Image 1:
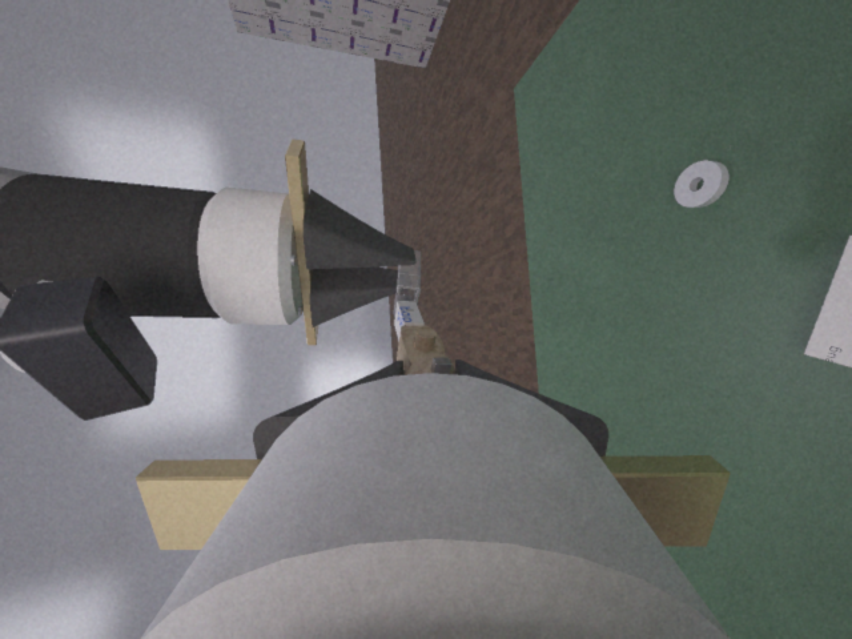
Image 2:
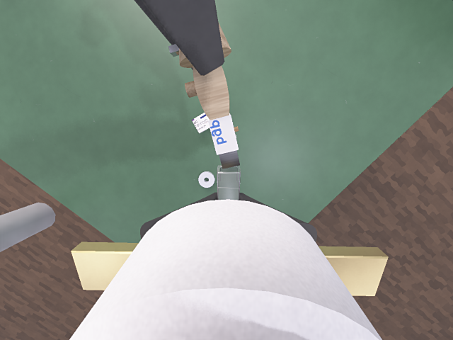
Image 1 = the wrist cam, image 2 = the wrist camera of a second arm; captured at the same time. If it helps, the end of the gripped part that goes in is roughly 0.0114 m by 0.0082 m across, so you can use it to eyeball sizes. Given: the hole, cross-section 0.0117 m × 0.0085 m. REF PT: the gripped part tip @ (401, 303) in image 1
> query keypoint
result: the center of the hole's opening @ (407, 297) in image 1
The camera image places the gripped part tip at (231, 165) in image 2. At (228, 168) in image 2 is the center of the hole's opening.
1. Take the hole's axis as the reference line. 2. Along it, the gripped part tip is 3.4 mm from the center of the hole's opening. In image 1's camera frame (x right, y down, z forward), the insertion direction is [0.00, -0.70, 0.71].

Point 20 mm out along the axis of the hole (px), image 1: (406, 323)
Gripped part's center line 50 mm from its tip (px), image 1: (420, 361)
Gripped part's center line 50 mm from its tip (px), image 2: (211, 84)
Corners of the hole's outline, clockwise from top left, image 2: (220, 166), (237, 166), (237, 171), (219, 171)
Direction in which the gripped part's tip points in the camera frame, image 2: [0.24, 0.94, 0.24]
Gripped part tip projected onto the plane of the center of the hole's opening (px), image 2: (231, 170)
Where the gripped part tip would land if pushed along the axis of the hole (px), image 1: (402, 299)

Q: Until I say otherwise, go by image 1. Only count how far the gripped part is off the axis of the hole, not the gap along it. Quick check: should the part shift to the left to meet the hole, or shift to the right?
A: It should shift to the right.

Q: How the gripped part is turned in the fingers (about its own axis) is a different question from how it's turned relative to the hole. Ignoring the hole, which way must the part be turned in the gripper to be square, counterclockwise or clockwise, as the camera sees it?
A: It must be turned counterclockwise in the gripper.

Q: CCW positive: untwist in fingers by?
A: +9.8°

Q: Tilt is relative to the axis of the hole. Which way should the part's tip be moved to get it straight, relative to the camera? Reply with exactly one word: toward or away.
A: toward

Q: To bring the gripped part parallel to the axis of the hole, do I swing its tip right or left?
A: Right

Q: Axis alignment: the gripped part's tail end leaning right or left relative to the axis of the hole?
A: Right

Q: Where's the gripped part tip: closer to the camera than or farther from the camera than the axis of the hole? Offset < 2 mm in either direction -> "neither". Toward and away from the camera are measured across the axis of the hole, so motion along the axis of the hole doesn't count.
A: neither

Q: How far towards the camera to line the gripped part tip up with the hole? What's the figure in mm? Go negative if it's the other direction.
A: 1.5

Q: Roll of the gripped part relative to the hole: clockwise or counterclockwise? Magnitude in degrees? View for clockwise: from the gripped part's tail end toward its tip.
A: Clockwise, 0.2°

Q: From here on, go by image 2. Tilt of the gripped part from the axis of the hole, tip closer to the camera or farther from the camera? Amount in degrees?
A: Closer, 10.5°

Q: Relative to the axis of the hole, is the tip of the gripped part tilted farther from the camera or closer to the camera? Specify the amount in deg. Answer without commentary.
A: Closer, 10.5°
